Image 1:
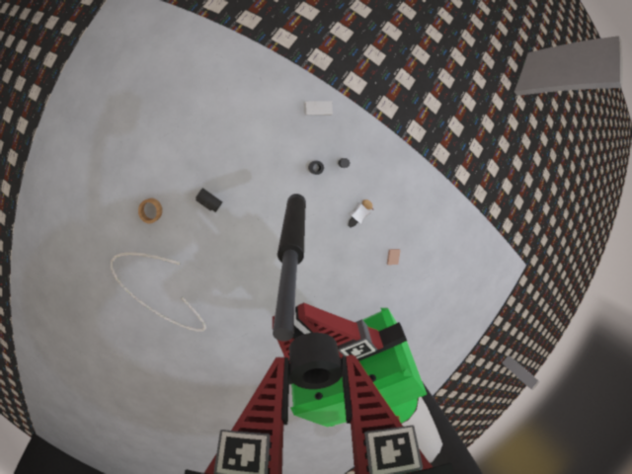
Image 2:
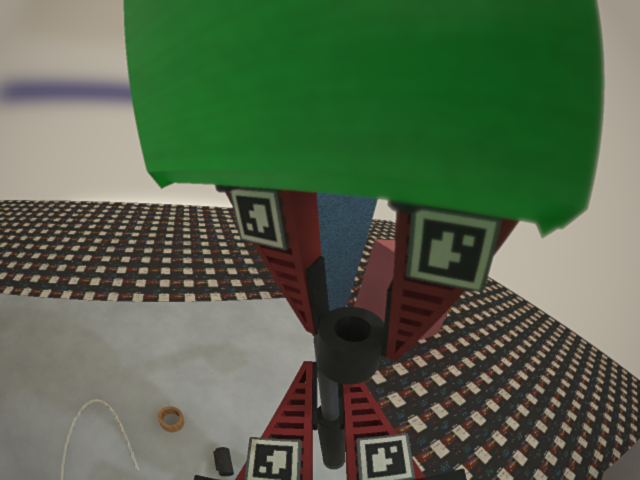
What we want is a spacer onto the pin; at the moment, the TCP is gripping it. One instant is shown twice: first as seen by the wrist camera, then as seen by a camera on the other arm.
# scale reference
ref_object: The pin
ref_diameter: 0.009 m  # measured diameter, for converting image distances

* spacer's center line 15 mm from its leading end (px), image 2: (352, 329)
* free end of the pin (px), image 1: (282, 334)
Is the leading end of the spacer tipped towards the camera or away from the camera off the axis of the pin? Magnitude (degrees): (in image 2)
0°
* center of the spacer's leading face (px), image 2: (348, 360)
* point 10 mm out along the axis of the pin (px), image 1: (281, 353)
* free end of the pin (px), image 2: (325, 339)
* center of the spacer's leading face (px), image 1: (313, 347)
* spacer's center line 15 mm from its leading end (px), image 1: (316, 375)
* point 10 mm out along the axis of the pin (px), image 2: (323, 320)
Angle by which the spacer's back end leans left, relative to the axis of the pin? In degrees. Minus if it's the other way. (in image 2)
-5
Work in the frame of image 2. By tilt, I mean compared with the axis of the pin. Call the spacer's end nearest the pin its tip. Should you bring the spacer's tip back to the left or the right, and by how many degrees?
The right, 5°
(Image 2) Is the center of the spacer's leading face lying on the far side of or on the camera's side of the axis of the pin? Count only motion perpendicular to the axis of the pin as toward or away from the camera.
camera's side
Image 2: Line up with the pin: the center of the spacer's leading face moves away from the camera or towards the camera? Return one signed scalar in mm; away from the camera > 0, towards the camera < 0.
12.3
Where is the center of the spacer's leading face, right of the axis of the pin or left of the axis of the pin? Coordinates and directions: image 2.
right
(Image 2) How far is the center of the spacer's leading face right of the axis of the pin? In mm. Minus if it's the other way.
7.9
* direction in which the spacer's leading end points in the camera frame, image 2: [-0.03, 0.90, 0.43]
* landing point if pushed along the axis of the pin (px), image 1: (313, 344)
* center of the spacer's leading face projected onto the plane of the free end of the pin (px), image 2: (347, 363)
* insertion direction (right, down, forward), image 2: [0.06, 0.90, 0.44]
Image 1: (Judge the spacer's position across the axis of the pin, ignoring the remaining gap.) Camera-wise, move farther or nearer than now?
Nearer
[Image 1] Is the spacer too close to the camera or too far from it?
Too far
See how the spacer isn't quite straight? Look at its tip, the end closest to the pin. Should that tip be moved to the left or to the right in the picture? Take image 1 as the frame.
Right
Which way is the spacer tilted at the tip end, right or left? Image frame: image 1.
Left
